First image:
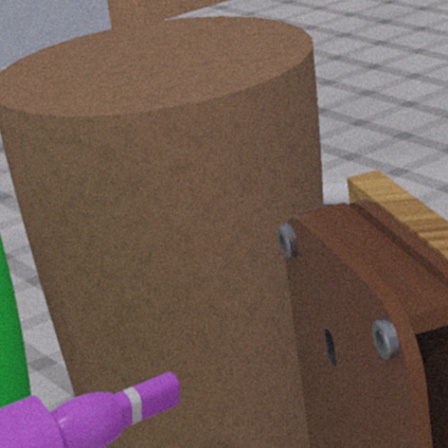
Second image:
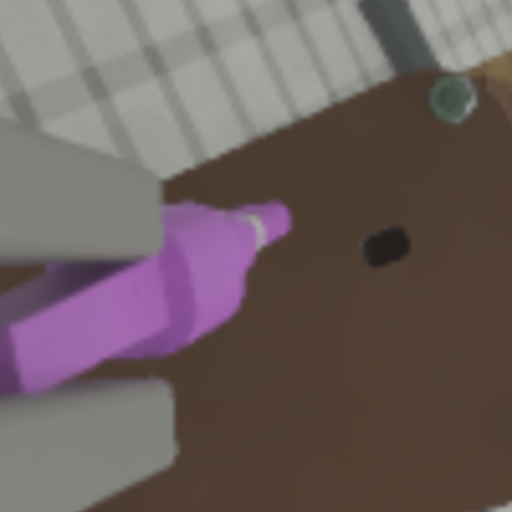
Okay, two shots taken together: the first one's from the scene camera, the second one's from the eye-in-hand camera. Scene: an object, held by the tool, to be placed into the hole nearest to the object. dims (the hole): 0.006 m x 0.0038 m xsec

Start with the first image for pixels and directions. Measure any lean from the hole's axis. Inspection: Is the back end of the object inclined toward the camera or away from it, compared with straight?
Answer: The back end is inclined 12° toward the camera.
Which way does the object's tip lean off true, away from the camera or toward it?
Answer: Away
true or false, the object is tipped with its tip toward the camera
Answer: false
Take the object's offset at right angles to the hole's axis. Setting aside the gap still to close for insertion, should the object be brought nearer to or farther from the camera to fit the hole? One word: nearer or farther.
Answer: nearer
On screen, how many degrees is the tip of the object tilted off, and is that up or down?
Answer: 6°, up
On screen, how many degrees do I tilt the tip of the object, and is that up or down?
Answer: 6°, down
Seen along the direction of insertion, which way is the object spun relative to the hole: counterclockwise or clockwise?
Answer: It's spun clockwise.
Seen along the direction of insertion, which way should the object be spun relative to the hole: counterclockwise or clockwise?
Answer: It should be spun counterclockwise.
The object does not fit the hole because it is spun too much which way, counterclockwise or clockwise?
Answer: clockwise
